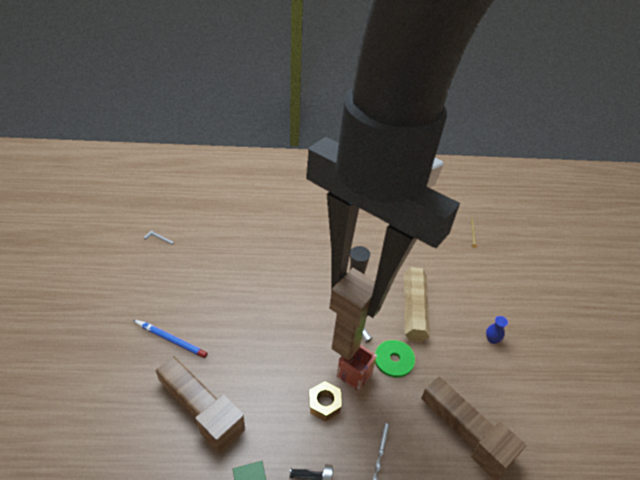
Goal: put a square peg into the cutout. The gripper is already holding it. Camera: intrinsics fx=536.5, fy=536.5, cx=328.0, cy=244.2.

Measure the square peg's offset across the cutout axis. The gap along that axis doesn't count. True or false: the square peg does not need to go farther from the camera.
True

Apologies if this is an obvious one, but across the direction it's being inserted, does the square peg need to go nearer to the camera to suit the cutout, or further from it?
nearer

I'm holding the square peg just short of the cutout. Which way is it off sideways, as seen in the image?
Left.

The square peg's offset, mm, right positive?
-15 mm
